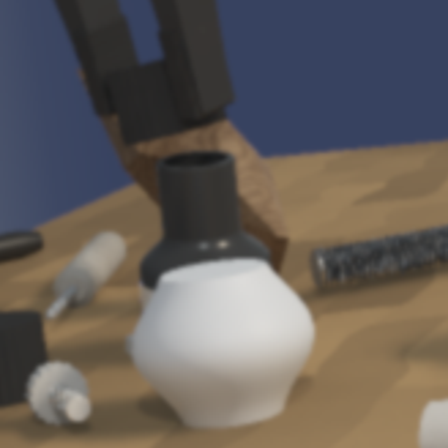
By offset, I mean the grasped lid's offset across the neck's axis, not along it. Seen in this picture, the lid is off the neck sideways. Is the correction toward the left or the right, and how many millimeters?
Toward the right, 3.8 mm
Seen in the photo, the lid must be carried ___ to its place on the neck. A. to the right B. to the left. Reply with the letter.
A
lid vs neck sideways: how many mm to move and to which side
3.8 mm, right
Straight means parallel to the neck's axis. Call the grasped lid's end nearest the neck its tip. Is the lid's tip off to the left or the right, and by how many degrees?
The right, 10°
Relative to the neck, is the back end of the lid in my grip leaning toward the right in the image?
No
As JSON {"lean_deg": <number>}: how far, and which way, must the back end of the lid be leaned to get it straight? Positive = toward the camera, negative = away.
{"lean_deg": 10}
